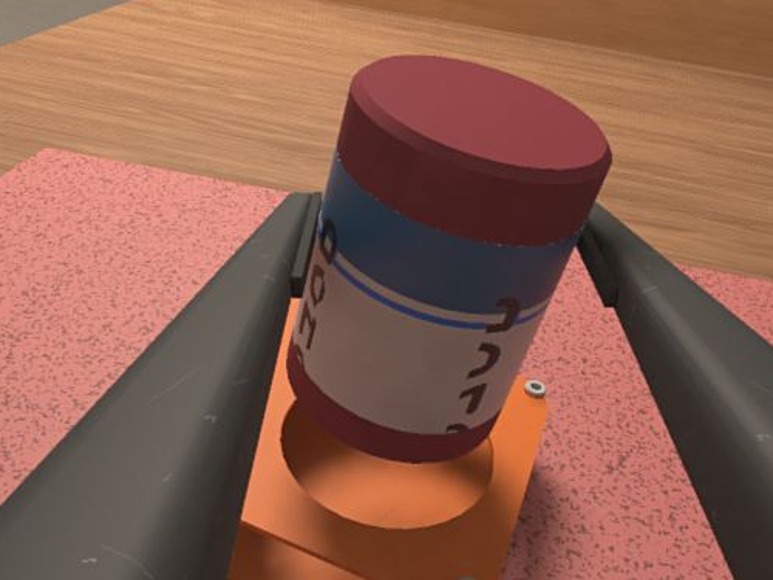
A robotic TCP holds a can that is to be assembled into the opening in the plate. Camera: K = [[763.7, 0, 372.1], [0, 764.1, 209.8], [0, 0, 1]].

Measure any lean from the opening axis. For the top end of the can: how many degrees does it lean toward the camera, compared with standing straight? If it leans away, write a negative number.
+3°
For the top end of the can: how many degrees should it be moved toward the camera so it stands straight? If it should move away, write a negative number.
-3°
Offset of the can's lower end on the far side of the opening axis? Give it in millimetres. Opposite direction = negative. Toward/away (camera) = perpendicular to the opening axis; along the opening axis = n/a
-0.9
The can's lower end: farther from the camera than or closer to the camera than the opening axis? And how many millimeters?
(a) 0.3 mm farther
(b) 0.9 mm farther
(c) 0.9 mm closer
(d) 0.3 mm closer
c
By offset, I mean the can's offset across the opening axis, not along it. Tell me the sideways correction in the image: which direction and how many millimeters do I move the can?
Right, 1.5 mm
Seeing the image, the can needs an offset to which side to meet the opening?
The right
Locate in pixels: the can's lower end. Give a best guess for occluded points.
(391, 381)
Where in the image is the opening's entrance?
(387, 439)
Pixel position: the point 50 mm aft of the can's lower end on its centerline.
(446, 219)
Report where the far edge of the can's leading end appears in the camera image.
(402, 320)
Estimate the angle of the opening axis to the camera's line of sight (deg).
47°
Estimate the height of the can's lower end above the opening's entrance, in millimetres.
20.6 mm
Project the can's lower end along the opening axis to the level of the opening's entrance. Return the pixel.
(381, 440)
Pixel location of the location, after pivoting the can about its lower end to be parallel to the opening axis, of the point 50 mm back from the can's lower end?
(420, 208)
